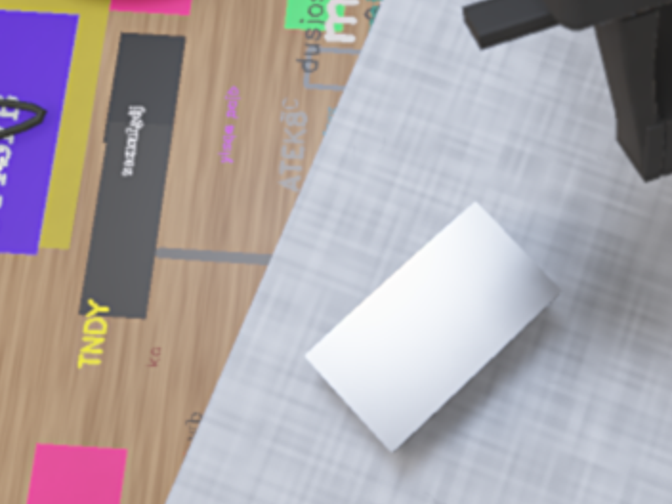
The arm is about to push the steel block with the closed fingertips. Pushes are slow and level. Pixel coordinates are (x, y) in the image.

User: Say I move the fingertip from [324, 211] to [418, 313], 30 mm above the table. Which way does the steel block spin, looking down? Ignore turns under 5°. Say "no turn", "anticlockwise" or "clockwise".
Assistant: no turn
